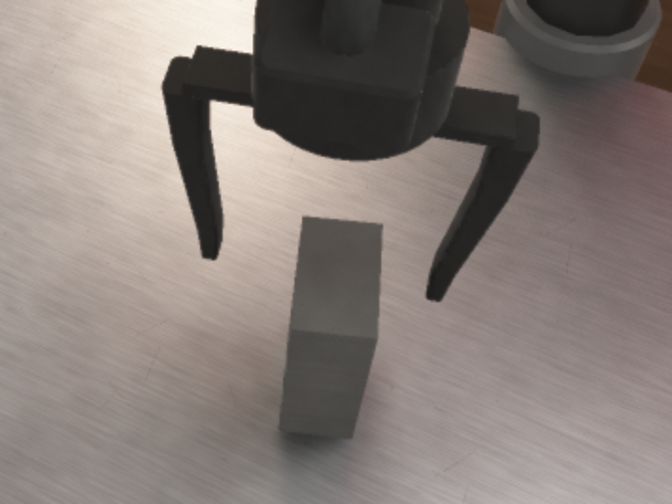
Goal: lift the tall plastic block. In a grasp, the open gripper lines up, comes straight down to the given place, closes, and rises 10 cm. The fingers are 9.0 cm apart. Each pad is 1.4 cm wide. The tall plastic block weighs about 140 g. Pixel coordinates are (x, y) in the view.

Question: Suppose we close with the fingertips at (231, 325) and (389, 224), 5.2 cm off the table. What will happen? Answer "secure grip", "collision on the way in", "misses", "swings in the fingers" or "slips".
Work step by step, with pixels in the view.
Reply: Way in: clear.
The fingers overlap it by 2.8 cm from their tips.
They meet a corner or a slope.
That's too steep for friction to hold.
Answer: slips
